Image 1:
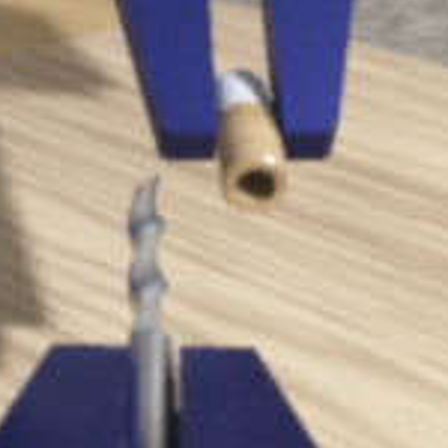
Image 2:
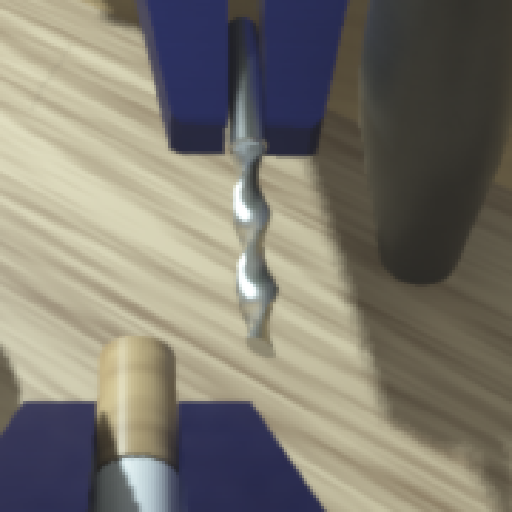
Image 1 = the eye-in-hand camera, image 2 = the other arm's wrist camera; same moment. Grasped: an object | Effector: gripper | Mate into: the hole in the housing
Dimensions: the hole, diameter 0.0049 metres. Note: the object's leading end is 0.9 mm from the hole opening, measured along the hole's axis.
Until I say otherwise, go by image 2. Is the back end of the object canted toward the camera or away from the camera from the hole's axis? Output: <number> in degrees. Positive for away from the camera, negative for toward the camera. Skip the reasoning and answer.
-1

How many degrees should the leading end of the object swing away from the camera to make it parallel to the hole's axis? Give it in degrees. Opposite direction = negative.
-1

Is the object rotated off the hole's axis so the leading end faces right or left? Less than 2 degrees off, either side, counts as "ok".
ok
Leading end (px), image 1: [146, 189]
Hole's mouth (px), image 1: [256, 187]
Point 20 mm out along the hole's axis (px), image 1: [276, 287]
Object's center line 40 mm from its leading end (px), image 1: [151, 418]
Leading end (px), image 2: [261, 347]
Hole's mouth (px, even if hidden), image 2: [137, 357]
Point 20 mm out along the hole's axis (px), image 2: [137, 219]
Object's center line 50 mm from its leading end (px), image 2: [241, 44]
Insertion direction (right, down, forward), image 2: [0.00, 0.73, -0.68]
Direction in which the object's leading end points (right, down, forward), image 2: [-0.02, 0.75, -0.67]
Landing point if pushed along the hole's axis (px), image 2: [261, 354]
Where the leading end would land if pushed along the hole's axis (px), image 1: [146, 184]
